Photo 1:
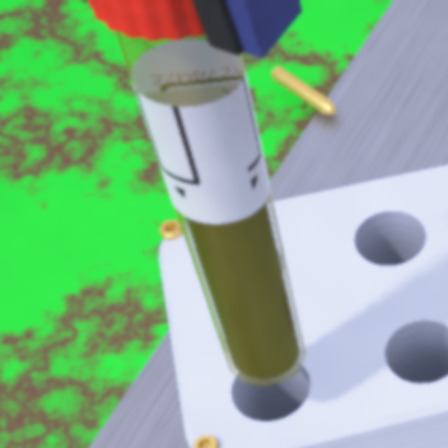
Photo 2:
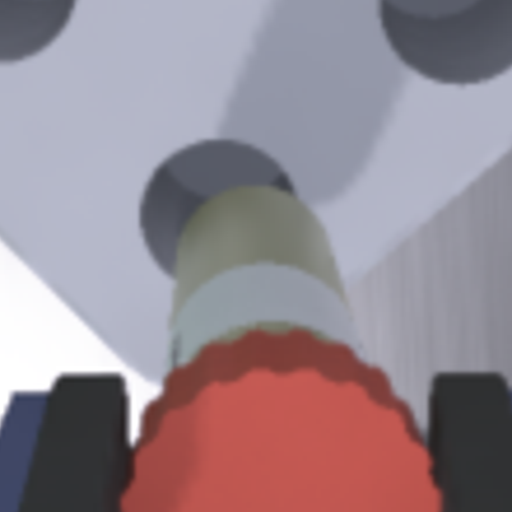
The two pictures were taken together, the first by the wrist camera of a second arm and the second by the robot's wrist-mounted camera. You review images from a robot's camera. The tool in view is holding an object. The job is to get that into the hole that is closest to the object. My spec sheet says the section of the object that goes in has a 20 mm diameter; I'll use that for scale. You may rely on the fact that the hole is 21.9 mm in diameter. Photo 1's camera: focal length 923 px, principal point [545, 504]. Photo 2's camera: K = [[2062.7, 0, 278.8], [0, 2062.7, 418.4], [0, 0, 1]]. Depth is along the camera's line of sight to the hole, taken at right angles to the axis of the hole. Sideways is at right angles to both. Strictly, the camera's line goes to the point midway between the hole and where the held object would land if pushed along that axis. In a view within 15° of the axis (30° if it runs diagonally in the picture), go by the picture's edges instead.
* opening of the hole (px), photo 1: [270, 387]
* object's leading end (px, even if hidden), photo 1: [266, 357]
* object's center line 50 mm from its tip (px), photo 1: [224, 203]
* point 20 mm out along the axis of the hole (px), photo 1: [250, 345]
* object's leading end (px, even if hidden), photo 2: [254, 261]
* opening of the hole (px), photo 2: [220, 217]
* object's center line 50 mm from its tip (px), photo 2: [263, 351]
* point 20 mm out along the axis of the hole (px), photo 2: [217, 261]
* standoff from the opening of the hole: 18.3 mm
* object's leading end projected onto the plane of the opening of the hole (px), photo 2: [254, 222]
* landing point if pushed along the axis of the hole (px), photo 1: [284, 395]
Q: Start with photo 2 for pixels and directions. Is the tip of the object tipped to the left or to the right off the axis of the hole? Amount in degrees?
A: left, 1°
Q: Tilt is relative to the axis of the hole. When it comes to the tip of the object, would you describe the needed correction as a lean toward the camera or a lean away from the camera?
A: Toward
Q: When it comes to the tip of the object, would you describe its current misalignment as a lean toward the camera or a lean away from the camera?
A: Away
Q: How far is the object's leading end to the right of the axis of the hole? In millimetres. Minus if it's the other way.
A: 4.7
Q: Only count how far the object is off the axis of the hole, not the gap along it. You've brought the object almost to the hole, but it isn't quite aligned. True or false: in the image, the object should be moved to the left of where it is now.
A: True
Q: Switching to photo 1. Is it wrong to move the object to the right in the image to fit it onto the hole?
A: Yes
